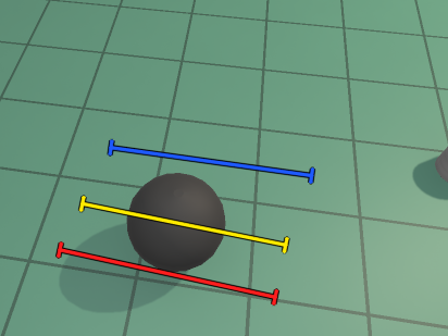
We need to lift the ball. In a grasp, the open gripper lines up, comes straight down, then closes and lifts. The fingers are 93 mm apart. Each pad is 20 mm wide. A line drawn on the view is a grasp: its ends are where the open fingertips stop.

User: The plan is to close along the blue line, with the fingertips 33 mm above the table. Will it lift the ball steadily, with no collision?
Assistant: No.
